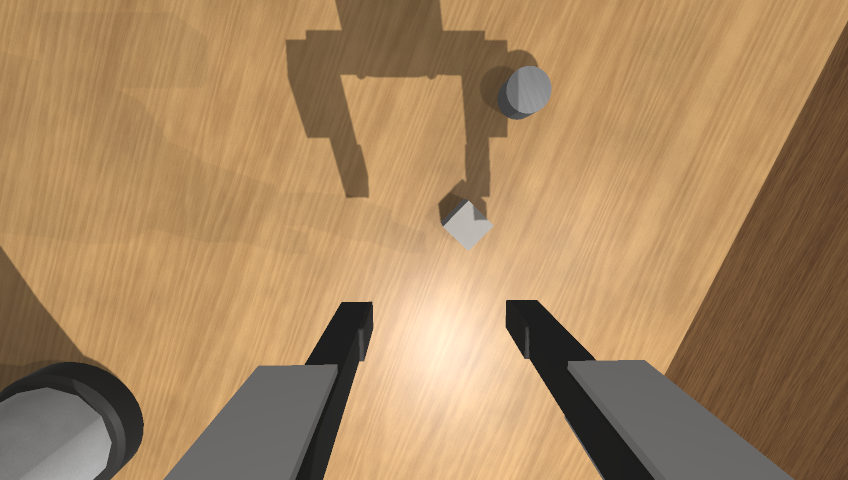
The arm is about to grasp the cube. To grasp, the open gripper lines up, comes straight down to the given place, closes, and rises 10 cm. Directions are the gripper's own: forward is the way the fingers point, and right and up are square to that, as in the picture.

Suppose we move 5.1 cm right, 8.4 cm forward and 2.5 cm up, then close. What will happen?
A finger hits the cube on the way in.

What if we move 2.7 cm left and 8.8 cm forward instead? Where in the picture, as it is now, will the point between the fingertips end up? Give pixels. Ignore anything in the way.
(391, 267)

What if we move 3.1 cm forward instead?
(435, 292)

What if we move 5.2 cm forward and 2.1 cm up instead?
(433, 244)

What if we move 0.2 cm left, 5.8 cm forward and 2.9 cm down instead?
(430, 324)

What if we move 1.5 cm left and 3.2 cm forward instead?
(407, 292)

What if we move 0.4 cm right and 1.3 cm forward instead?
(446, 304)

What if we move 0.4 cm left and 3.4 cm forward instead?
(427, 291)

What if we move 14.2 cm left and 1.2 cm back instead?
(85, 329)
